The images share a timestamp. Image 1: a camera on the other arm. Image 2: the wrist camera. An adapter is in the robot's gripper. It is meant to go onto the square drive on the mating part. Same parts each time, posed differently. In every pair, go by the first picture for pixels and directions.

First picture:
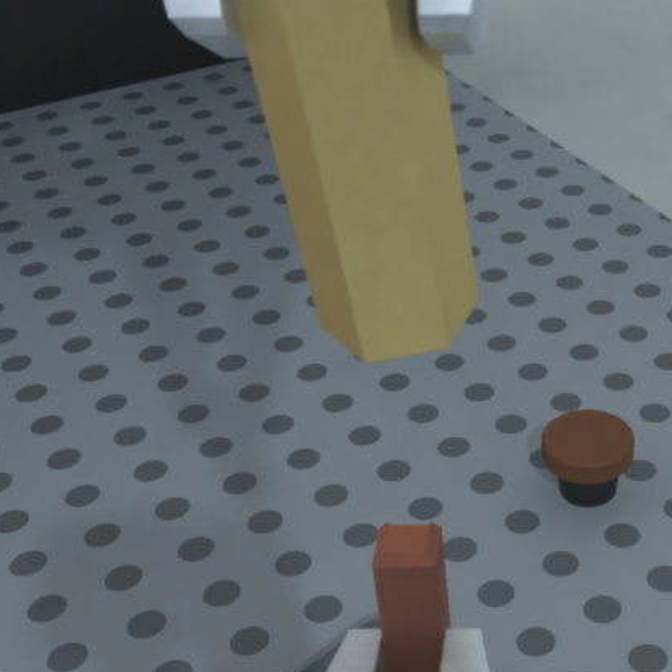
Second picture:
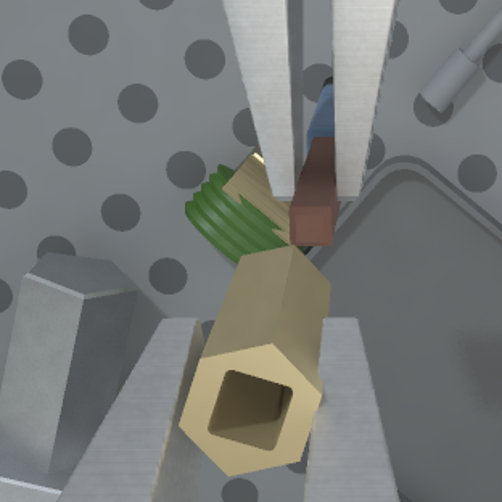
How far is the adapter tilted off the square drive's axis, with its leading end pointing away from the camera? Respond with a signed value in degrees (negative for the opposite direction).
7
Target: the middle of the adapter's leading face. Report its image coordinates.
x=400, y=316
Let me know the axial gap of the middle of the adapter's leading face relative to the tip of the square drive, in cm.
2.5

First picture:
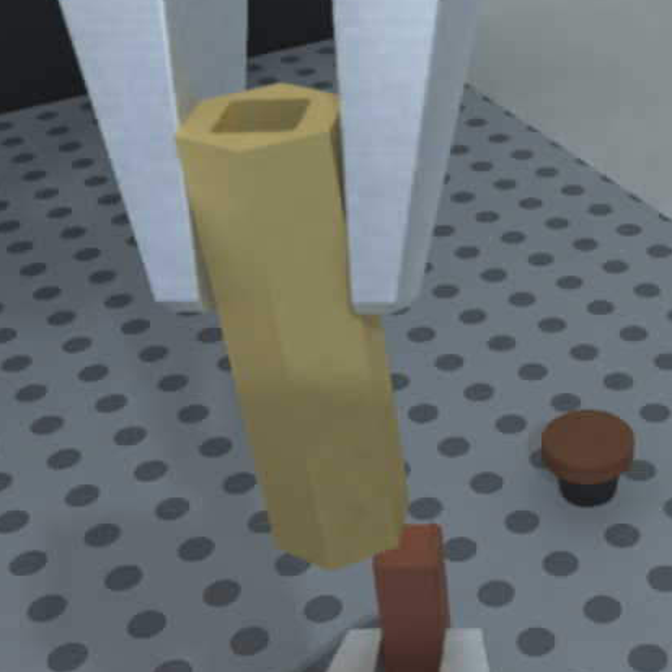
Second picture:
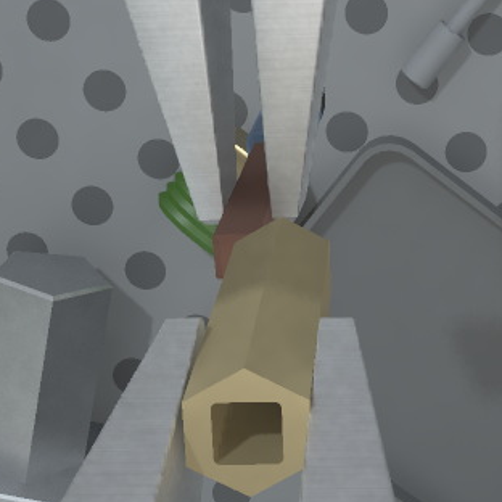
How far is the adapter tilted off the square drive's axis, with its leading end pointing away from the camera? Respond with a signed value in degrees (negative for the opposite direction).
1
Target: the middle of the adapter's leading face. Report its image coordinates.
x=344, y=525
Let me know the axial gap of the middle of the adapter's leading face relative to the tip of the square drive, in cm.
0.1

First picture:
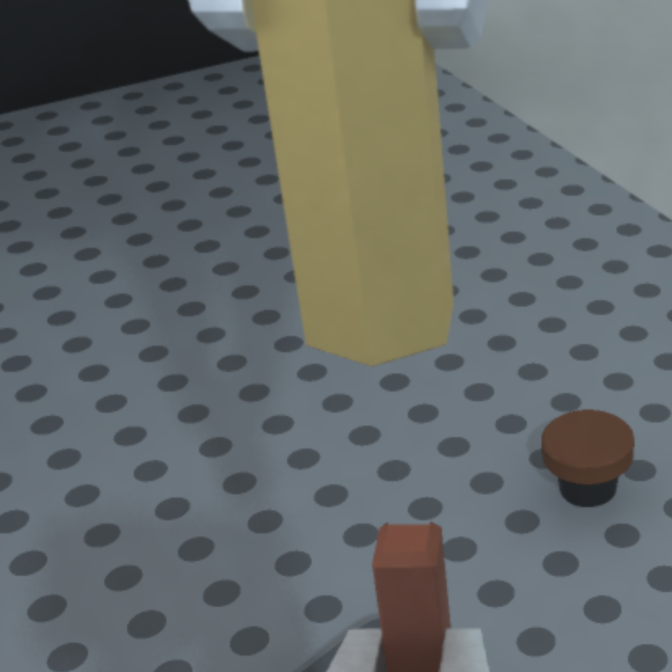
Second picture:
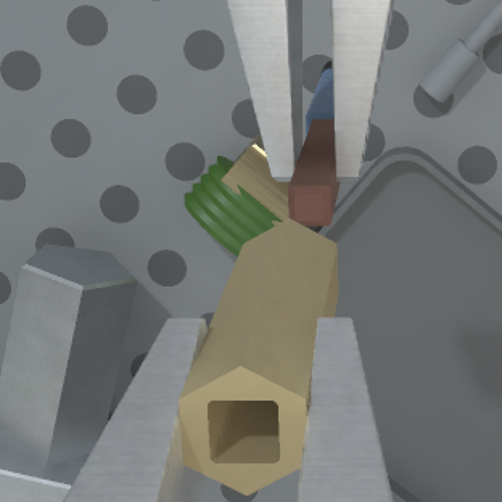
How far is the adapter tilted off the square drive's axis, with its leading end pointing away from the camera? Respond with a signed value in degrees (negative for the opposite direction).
0
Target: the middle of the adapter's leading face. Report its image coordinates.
x=382, y=326
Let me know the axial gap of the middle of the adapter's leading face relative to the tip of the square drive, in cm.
2.4
